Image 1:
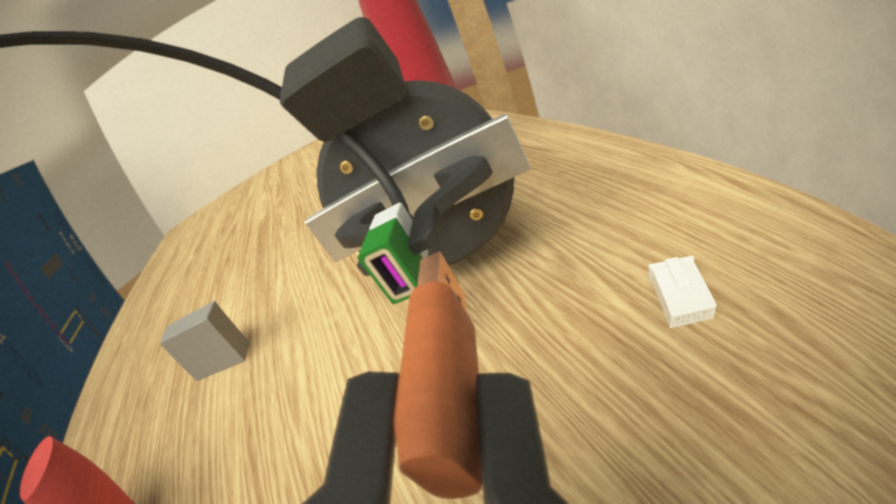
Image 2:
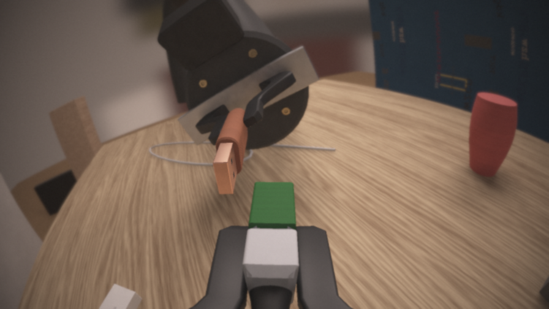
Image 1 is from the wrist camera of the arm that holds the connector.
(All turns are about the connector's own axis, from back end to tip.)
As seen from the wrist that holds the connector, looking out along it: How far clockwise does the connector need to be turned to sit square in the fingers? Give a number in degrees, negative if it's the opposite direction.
+27

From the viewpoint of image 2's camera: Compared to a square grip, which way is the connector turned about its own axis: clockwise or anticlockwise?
clockwise
